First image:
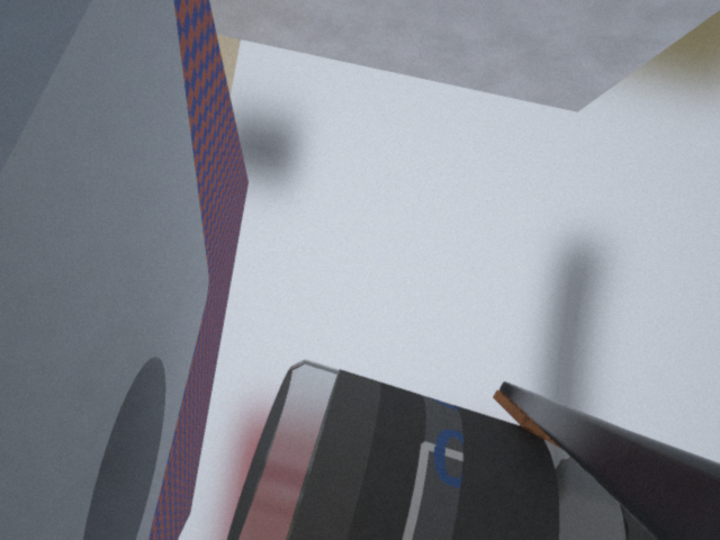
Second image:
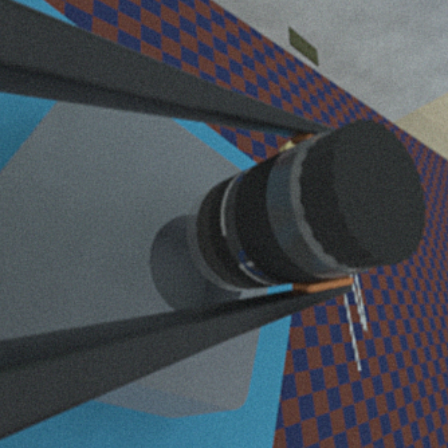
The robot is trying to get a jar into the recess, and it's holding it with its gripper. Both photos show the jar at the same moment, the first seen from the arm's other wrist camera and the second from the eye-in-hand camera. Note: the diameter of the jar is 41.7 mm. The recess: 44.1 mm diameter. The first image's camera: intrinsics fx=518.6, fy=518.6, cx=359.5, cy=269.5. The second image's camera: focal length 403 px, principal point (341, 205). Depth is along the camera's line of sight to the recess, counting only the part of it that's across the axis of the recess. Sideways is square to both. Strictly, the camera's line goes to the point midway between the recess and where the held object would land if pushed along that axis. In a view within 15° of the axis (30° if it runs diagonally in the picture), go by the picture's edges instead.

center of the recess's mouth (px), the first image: (130, 479)
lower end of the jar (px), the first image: (259, 463)
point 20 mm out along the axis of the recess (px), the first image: (242, 491)
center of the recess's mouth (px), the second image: (202, 265)
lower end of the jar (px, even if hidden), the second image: (236, 236)
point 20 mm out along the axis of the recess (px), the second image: (233, 250)
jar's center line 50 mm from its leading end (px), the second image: (327, 207)
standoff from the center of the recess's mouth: 22.3 mm
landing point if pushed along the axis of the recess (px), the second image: (201, 252)
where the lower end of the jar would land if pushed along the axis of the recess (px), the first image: (136, 450)
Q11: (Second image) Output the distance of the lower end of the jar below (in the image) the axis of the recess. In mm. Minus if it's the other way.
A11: -4.6
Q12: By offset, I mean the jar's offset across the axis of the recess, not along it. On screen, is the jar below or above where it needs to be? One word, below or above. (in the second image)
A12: above
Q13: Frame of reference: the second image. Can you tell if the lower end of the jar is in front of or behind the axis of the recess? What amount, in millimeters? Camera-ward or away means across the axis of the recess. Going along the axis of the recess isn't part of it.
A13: behind, 2.4 mm
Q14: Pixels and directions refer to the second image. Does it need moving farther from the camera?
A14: No.
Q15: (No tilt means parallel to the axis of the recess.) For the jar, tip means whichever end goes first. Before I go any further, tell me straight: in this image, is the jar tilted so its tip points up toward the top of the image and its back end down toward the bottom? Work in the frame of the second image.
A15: Yes
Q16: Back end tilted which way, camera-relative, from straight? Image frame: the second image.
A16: Toward the camera.
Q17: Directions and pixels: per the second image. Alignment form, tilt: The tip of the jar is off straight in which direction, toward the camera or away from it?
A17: The tip is off straight by 10.1° away from the camera.
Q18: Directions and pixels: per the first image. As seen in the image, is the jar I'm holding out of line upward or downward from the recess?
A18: upward
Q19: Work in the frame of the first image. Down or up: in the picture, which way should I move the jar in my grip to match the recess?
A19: down
